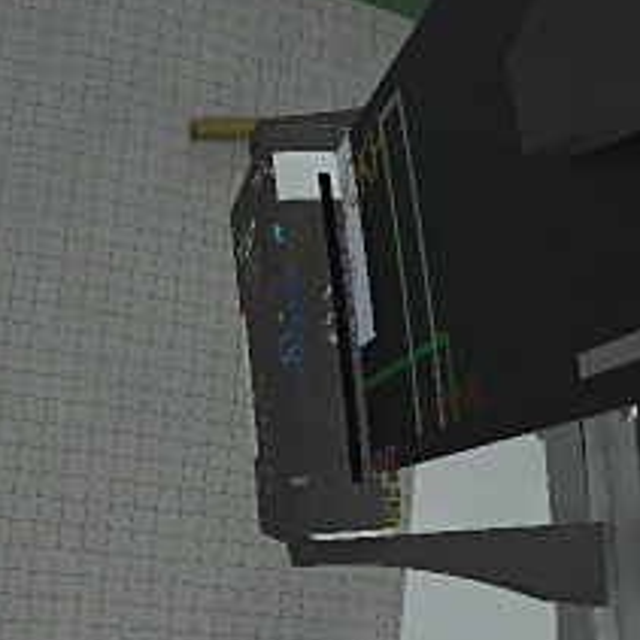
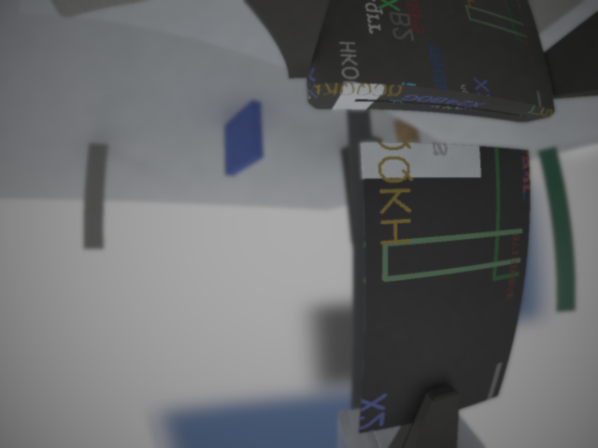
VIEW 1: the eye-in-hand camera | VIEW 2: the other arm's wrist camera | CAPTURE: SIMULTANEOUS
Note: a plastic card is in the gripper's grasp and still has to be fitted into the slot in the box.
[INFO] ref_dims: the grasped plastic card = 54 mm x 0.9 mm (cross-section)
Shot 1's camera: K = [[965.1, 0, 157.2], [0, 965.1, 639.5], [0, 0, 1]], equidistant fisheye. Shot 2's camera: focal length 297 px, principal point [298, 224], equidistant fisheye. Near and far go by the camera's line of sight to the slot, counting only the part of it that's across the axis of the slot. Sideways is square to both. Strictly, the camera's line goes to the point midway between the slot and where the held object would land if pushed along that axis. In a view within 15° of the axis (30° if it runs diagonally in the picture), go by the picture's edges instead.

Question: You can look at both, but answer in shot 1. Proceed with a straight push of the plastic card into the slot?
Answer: Yes. It's lined up and straight, so slide it straight in.
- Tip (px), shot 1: [357, 308]
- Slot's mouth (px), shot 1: [342, 323]
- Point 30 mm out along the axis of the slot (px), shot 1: [394, 274]
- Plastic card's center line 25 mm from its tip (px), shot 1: [406, 264]
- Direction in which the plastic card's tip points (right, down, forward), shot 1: [-0.06, -0.09, 0.99]
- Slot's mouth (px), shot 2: [455, 106]
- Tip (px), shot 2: [459, 144]
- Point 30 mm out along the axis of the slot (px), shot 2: [461, 220]
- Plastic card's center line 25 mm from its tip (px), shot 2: [460, 240]
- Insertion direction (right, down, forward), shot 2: [-0.05, -0.99, -0.12]
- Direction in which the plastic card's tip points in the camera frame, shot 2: [-0.05, -0.99, -0.12]
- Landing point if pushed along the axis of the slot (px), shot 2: [455, 106]
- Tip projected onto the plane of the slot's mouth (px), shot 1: [342, 323]
